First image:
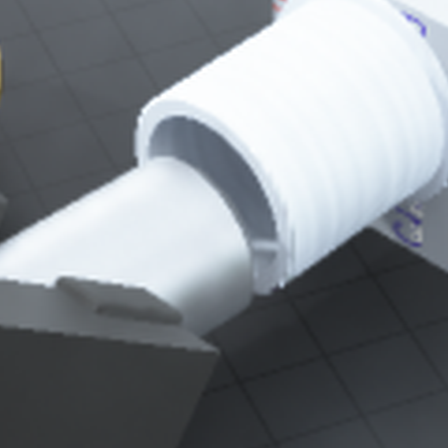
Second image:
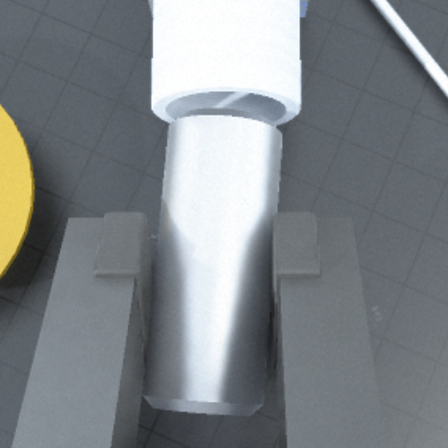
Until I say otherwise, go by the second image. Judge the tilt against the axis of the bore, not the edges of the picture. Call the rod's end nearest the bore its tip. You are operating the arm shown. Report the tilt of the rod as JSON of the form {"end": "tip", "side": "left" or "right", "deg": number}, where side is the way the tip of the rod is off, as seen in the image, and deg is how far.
{"end": "tip", "side": "right", "deg": 4}
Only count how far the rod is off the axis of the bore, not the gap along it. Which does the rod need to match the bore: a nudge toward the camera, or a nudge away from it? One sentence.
It needs a nudge toward the camera.
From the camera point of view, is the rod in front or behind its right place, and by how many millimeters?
Behind, 4.5 mm
